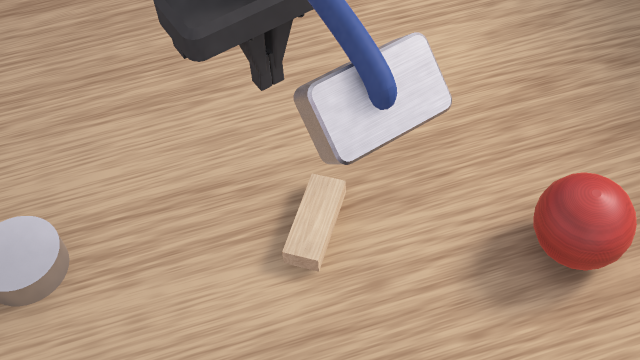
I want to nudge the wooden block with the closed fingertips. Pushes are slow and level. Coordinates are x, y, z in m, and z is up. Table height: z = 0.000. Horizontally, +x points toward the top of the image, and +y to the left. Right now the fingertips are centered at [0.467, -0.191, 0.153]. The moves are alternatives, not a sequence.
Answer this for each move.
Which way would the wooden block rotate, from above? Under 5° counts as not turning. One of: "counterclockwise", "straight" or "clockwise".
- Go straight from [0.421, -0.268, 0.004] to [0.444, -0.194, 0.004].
clockwise
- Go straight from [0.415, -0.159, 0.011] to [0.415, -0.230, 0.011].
counterclockwise
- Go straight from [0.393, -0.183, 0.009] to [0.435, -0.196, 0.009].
clockwise
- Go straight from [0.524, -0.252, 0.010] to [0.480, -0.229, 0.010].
straight
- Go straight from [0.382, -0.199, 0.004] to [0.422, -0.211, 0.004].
straight
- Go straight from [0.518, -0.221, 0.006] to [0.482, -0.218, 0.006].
straight
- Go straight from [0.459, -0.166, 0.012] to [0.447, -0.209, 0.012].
counterclockwise
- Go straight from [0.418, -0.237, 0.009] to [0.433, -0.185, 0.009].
clockwise
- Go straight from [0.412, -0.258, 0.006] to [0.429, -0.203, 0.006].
clockwise
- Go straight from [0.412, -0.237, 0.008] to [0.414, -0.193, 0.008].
clockwise
